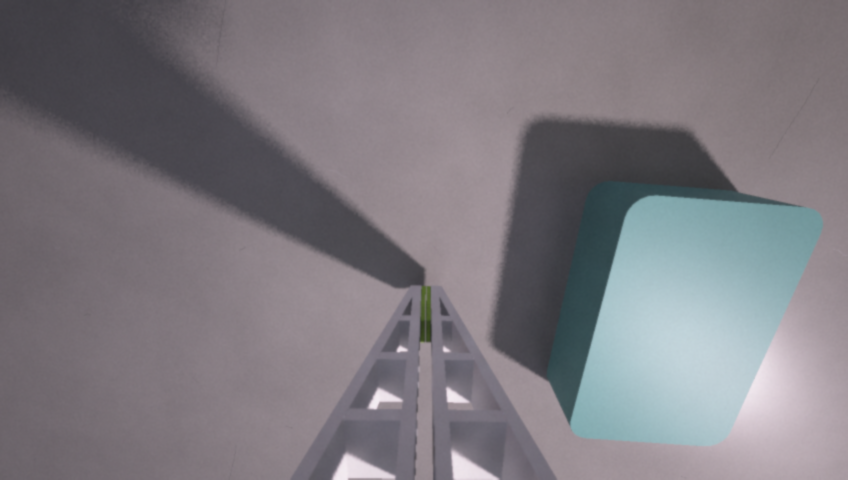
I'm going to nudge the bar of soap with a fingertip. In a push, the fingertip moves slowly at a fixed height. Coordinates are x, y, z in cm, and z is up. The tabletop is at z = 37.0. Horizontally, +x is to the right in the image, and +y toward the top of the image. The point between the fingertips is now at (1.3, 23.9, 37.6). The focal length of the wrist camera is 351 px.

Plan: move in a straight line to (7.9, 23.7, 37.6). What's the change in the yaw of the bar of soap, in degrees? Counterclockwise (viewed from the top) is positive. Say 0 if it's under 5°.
0

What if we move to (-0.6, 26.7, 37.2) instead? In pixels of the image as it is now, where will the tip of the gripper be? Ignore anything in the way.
(371, 220)

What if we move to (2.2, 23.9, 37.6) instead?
(450, 295)
